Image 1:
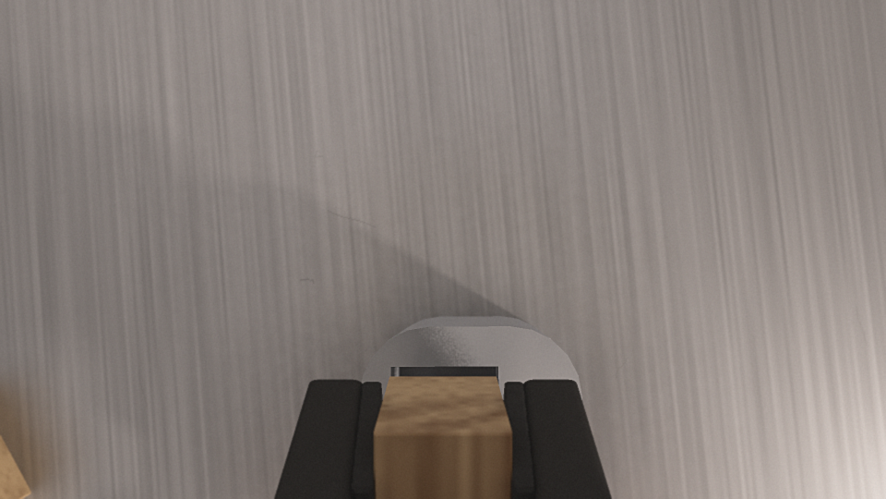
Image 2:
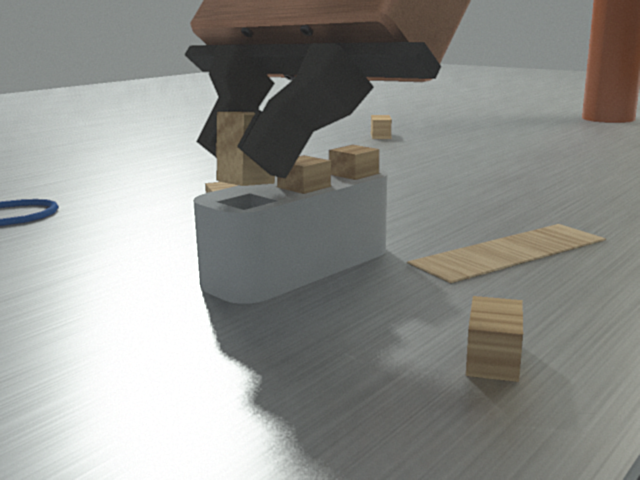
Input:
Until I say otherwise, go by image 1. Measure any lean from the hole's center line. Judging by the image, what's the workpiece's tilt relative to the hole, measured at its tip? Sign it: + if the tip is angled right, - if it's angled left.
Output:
-2°
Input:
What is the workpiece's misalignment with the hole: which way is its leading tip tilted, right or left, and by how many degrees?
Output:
Left, 2 degrees
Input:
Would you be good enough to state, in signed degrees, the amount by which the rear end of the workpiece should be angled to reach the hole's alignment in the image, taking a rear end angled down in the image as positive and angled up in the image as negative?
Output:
-7°
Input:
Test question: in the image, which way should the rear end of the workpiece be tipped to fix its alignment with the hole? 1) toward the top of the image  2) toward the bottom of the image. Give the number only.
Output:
1
